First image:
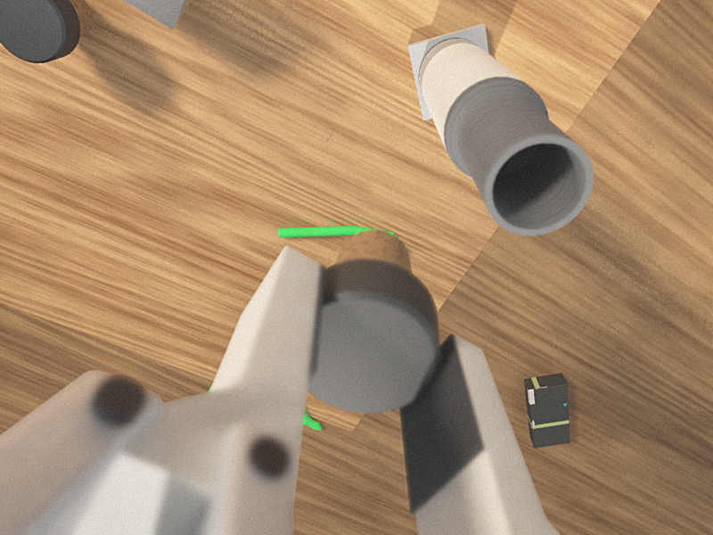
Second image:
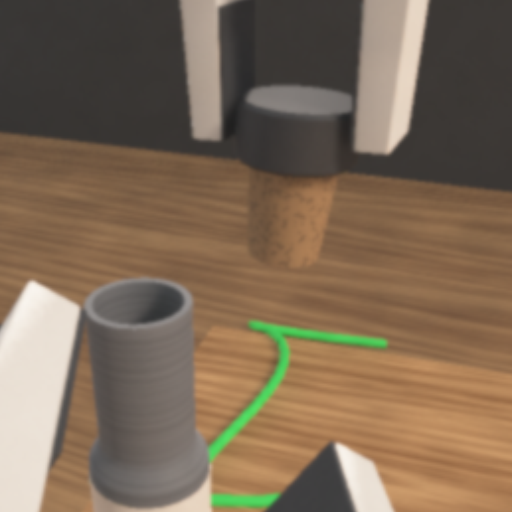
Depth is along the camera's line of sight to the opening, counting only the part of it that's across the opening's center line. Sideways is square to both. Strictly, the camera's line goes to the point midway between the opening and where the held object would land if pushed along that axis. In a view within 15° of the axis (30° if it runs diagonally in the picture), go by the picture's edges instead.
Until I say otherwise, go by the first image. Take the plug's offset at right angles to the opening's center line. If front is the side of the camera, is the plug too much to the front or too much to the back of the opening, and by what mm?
Too much to the back, 4.3 mm.
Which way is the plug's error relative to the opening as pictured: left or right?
Left
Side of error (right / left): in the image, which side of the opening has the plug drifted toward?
Left
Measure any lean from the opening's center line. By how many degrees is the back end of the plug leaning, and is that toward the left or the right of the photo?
4°, toward the left.
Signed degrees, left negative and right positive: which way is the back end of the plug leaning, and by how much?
-4°
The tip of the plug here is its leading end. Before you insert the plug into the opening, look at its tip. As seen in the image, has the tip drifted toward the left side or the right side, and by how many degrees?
The right side, 4 degrees
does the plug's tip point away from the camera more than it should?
yes
